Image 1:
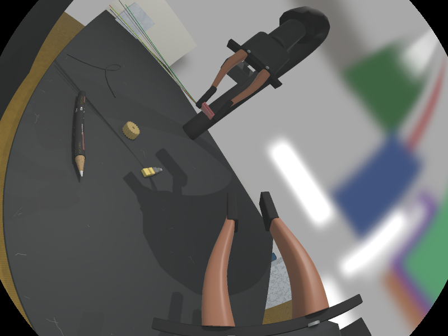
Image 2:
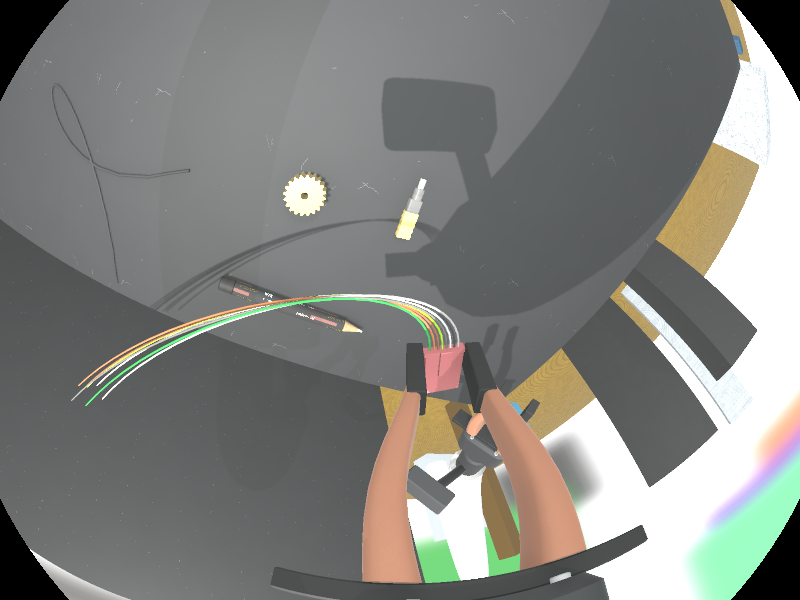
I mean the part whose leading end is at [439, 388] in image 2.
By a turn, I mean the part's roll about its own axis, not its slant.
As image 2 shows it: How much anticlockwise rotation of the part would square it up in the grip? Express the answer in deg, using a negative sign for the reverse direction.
-13
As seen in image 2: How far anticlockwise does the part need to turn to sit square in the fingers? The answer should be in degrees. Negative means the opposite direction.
-13
